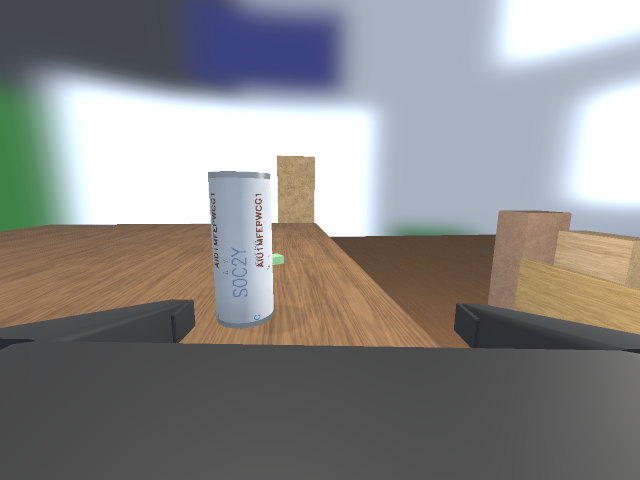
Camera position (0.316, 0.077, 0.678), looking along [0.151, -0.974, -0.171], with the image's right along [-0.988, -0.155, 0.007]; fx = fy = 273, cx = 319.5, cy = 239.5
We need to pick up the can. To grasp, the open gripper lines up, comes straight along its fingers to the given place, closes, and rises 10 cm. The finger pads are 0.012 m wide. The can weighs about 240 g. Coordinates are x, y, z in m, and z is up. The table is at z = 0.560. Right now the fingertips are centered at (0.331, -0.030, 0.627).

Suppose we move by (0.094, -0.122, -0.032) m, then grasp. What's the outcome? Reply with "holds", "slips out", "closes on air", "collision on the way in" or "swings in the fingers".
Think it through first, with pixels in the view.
Open fingertips: (183, 281) and (300, 282)
Their height above the table: 0.035 m
Way in: clear.
The fingers overlap it by 0.022 m from their tips.
Width at the pads: 0.051 m
Once gripped, the pads press on it about 15° from head-on.
Weight: about 240 g
Center of mass: (243, 247)
The pads can hold that.
Answer: holds

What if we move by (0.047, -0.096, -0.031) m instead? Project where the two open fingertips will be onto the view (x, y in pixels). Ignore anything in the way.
(215, 293) and (351, 295)

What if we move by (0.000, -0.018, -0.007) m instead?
(217, 311) and (441, 314)

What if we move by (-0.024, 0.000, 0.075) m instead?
(240, 126) and (544, 127)

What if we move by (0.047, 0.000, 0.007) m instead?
(97, 289) and (342, 292)
